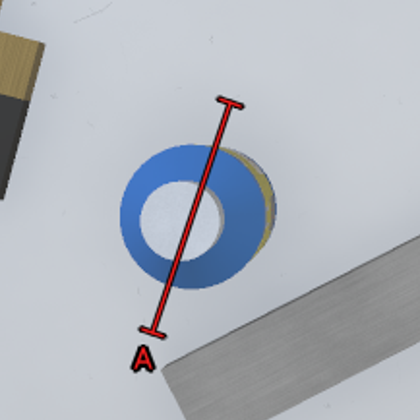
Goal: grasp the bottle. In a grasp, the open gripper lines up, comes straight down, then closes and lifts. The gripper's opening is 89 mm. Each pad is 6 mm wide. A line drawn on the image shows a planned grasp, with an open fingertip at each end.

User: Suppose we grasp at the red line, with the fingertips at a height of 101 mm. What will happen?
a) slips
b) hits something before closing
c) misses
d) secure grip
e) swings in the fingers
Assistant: d
